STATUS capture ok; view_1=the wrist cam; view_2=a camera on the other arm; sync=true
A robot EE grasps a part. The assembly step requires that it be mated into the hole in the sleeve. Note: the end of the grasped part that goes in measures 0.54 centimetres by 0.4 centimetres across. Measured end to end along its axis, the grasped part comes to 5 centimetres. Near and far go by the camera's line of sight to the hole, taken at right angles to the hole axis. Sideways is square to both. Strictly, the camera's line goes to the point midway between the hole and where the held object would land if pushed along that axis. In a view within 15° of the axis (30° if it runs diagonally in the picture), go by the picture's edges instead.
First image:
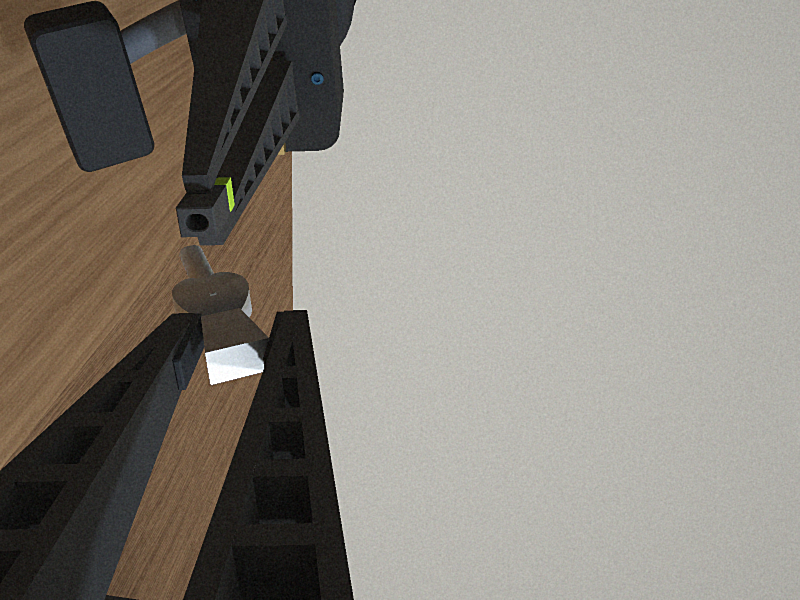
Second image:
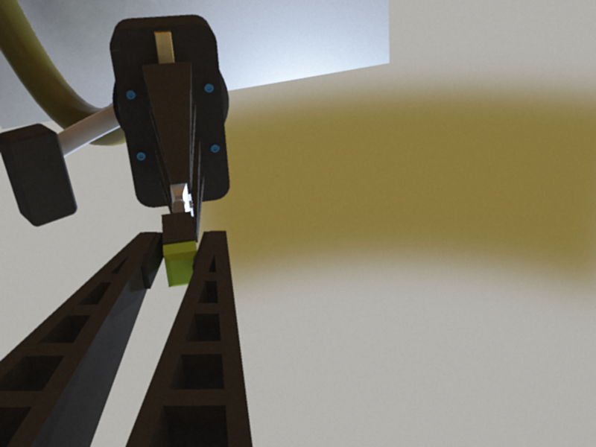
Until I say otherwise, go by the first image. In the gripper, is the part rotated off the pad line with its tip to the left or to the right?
left
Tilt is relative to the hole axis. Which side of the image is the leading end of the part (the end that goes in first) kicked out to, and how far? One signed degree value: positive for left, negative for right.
20°
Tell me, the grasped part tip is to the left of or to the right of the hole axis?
right
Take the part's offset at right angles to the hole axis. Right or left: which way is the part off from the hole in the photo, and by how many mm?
Right, 2.6 mm
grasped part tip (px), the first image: [190, 253]
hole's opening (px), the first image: [196, 222]
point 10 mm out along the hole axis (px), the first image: [186, 238]
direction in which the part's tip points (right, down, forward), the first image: [-0.40, -0.44, 0.81]
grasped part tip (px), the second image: [179, 208]
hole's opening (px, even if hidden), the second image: [178, 227]
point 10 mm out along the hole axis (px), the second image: [176, 211]
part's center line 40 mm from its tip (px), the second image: [182, 204]
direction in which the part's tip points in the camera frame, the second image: [0.17, 0.07, -0.98]
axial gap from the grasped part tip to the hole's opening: 17.2 mm
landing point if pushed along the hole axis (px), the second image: [182, 234]
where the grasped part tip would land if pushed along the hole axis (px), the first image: [207, 225]
